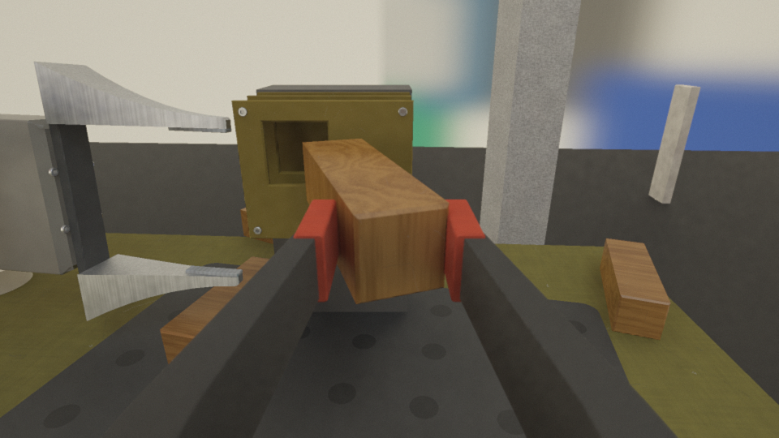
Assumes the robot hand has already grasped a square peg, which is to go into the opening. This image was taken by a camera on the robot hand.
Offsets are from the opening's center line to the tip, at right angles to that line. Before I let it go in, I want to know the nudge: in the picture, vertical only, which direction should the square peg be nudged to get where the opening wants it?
Up
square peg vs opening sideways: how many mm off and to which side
20.7 mm, right
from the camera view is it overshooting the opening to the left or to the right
to the right
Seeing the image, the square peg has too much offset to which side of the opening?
The right
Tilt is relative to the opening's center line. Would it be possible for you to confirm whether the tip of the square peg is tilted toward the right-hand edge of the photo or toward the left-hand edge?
It is tilted toward the left-hand edge.
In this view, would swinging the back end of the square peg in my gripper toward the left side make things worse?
No
